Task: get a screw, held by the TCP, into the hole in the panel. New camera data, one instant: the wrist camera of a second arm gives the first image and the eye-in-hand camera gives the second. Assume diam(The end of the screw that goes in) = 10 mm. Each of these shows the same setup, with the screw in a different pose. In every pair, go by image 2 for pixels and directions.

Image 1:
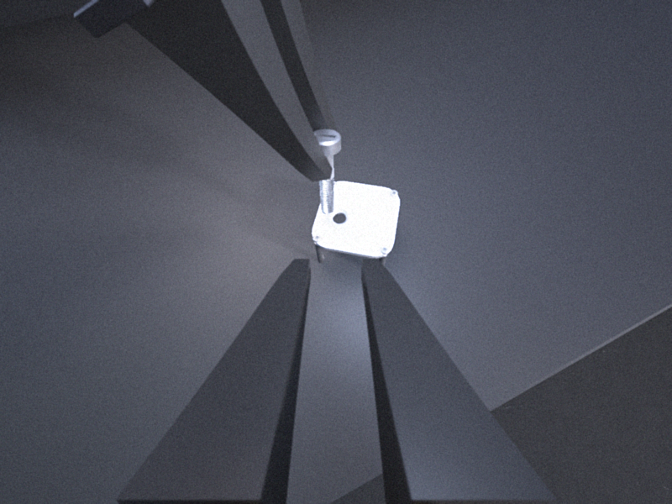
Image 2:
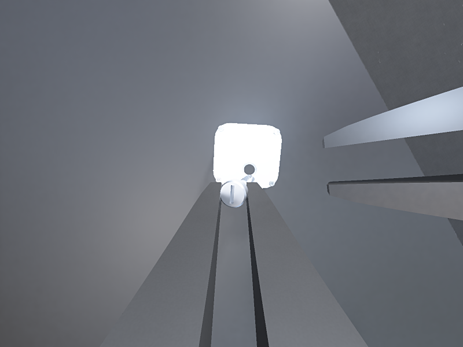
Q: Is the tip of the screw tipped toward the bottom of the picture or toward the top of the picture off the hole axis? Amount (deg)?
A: up, 1 deg

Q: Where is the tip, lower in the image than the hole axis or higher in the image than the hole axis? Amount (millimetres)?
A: lower, 8 mm
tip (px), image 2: (249, 179)

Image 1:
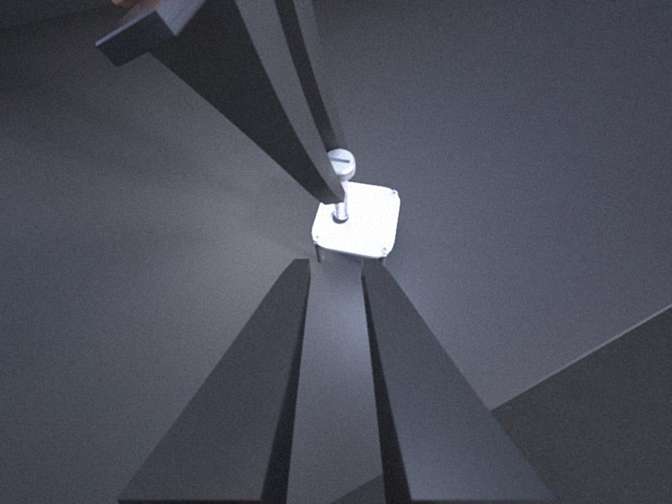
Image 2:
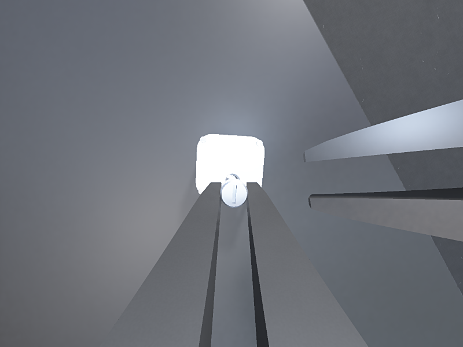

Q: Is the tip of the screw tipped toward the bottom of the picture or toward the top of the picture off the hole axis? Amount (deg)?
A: 0 deg

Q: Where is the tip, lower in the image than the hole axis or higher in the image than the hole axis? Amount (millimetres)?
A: higher, 1 mm
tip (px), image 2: (230, 179)

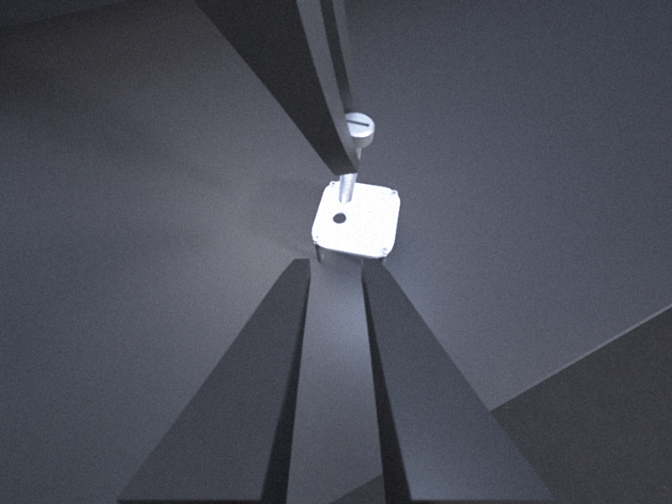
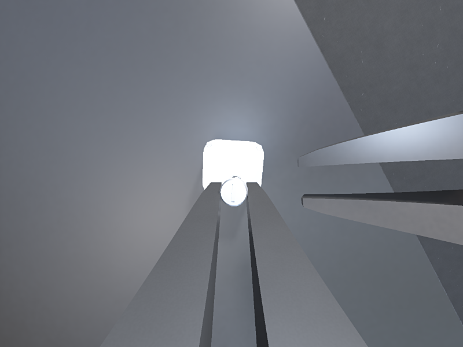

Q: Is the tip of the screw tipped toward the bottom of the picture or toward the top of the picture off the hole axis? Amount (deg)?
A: down, 6 deg

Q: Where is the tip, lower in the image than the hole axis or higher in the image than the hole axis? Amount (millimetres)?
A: higher, 5 mm
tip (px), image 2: (237, 182)

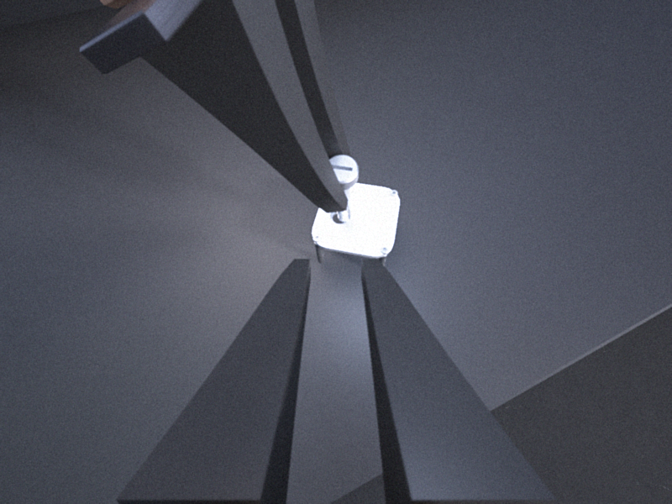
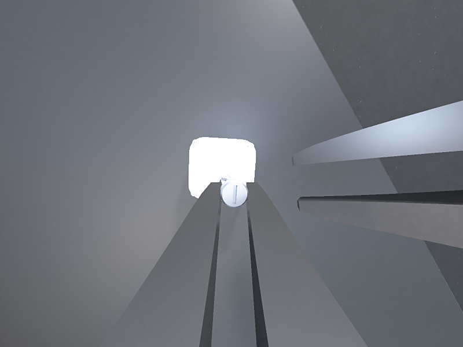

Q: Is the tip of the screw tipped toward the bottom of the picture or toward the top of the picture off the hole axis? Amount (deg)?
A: 0 deg

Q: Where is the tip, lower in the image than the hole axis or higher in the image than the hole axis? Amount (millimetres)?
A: higher, 4 mm
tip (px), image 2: (226, 179)

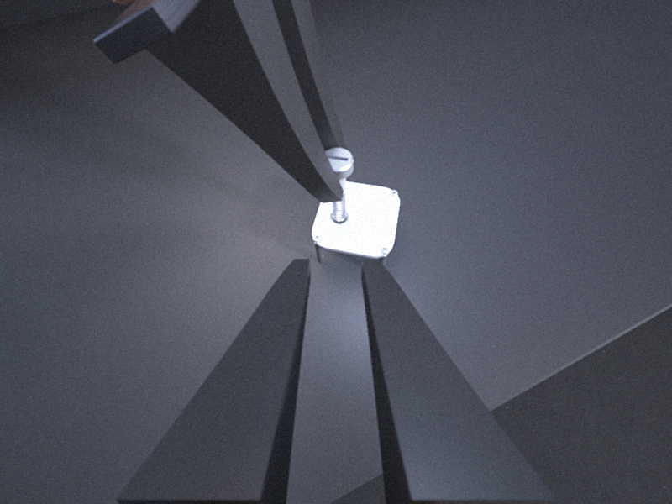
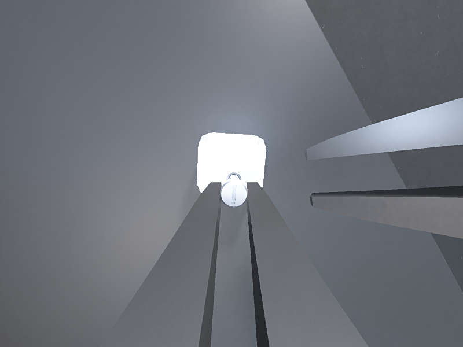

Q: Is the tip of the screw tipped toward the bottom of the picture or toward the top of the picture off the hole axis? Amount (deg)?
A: 0 deg

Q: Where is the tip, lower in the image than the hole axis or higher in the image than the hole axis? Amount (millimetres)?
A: 0 mm
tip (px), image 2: (233, 179)
